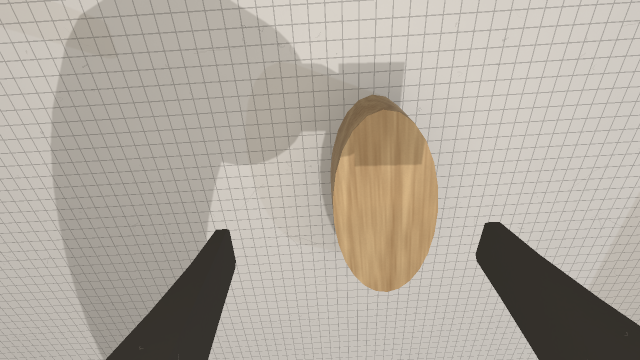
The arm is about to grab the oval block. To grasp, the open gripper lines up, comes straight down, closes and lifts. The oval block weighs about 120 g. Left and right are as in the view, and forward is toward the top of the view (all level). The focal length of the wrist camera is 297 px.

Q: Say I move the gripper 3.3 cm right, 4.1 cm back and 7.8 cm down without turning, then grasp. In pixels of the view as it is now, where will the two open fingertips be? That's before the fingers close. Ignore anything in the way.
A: (324, 212) and (455, 209)

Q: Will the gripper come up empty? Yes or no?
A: No

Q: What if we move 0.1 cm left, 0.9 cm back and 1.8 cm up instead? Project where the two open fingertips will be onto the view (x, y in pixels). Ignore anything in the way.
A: (218, 309) and (497, 302)

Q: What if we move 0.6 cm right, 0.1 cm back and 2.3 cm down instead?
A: (261, 211) and (466, 205)

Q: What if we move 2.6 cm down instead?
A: (247, 203) and (449, 198)

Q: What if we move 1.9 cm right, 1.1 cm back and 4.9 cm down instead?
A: (297, 197) and (464, 192)
